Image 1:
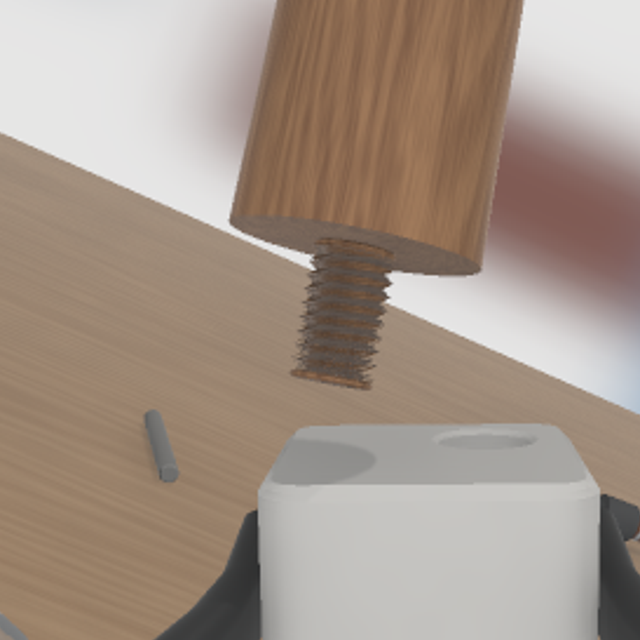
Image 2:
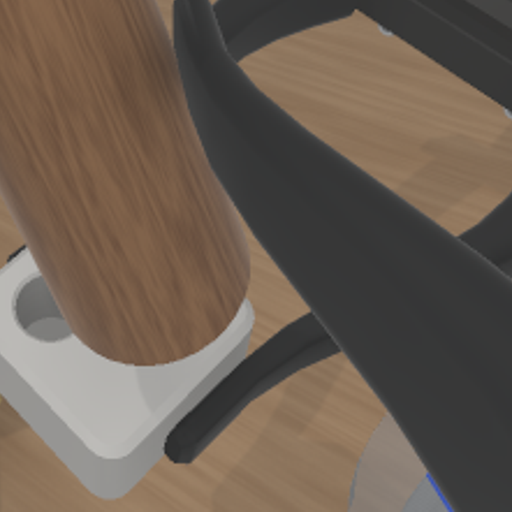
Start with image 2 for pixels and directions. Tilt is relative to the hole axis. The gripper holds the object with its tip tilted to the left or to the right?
The tip is tilted to the right.

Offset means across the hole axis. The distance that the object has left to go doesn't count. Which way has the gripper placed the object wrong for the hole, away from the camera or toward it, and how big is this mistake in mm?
Toward the camera, 5 mm.

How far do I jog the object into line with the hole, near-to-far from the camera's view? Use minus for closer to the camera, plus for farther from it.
+5 mm

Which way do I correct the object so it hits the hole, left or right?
left
